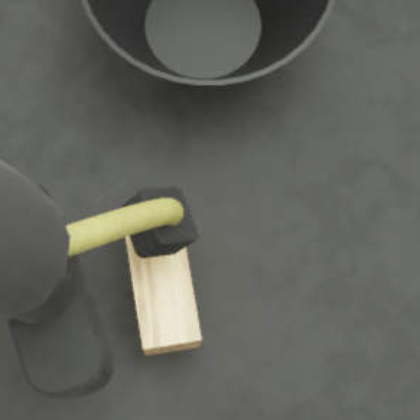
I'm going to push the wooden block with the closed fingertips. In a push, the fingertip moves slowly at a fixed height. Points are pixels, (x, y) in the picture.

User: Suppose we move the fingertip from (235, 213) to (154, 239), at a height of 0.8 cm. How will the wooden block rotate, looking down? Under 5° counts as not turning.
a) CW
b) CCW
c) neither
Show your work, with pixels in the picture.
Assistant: In the picture, it goes mostly left.
The center of mass is at (161, 279).
The push's line passes above the center of mass.
Pushing left, above the center of mass, turns it counterclockwise.
Answer: b
